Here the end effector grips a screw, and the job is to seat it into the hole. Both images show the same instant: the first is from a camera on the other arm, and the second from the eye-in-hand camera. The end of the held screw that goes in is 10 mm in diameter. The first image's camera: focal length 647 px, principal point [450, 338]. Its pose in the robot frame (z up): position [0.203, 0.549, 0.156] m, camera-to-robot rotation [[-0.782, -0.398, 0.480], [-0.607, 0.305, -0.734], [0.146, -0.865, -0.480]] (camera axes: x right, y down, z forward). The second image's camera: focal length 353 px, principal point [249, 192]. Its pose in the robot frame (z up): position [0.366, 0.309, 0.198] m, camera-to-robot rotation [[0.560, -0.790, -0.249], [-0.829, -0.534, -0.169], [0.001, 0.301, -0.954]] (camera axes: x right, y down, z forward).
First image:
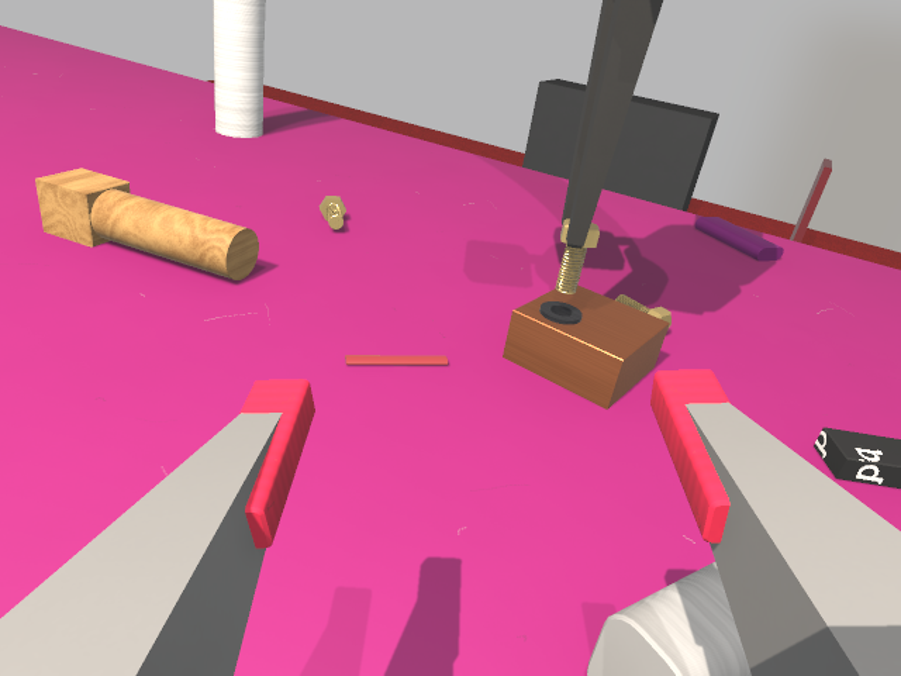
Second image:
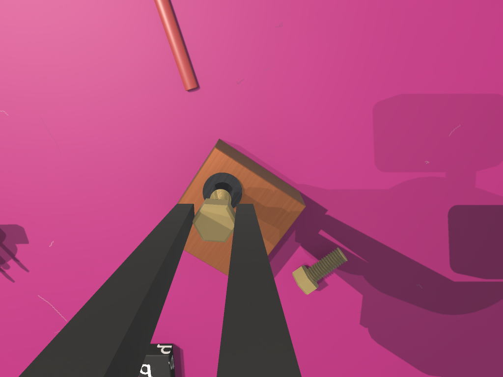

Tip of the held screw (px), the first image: [565, 290]
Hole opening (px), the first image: [561, 310]
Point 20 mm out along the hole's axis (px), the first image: [571, 271]
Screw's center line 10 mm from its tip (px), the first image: [570, 270]
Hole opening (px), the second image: [222, 192]
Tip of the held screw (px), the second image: [220, 198]
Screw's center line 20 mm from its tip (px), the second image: [217, 213]
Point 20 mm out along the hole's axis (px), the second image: [219, 206]
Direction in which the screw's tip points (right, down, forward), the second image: [0.00, -0.30, 0.95]
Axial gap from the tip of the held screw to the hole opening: 10.7 mm
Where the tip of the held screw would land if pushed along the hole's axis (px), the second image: [222, 191]
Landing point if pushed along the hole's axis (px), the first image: [560, 310]
